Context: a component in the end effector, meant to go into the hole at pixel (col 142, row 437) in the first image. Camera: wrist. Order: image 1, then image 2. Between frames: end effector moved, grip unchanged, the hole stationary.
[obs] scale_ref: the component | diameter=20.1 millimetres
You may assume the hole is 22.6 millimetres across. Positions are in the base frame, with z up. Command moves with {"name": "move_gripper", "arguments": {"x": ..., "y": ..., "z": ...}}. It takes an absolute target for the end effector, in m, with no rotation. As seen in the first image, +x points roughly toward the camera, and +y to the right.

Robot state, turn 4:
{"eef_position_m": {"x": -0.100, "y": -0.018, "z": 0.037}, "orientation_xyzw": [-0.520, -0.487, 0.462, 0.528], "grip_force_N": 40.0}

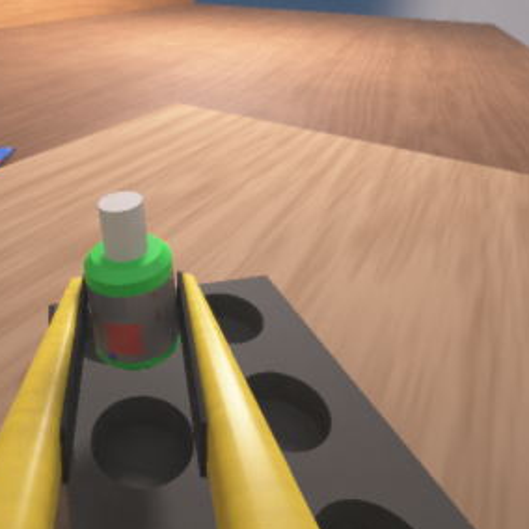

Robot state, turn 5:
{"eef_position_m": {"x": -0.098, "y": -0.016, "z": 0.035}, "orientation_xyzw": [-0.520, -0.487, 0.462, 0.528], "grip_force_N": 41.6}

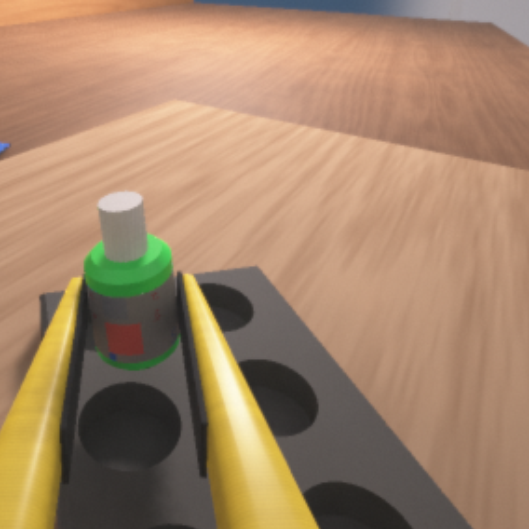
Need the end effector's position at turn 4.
{"x": -0.100, "y": -0.018, "z": 0.037}
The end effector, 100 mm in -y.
{"name": "move_gripper", "arguments": {"x": -0.098, "y": -0.116, "z": 0.035}}
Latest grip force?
41.6 N
